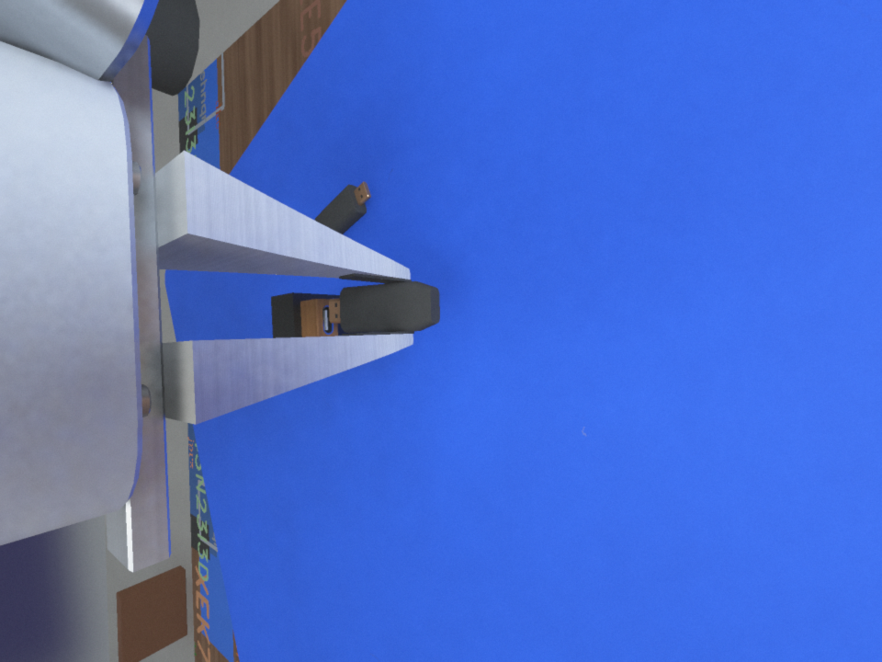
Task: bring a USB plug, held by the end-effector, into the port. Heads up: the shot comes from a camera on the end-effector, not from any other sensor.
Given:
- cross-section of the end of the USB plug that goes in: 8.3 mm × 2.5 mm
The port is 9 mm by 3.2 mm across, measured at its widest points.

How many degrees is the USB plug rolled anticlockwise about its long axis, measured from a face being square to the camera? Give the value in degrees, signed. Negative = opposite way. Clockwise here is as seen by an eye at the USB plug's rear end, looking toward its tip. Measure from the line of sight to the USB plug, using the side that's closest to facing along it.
-3.8
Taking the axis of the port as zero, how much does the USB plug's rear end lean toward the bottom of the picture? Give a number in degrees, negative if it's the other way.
2.9
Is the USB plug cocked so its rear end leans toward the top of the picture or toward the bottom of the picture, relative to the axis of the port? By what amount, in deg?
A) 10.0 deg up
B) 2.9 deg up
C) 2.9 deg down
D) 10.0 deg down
C
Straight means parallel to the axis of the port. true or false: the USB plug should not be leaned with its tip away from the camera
false
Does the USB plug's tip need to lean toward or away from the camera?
It needs to lean away from the camera.
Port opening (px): (327, 320)
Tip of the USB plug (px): (331, 311)
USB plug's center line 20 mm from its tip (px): (379, 308)
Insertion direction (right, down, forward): [-0.79, 0.05, 0.62]
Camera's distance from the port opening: 14.5 cm
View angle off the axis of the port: 36.7 deg
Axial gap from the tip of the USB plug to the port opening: 2.4 mm
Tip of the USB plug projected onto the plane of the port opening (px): (326, 311)
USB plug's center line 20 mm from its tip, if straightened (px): (371, 305)
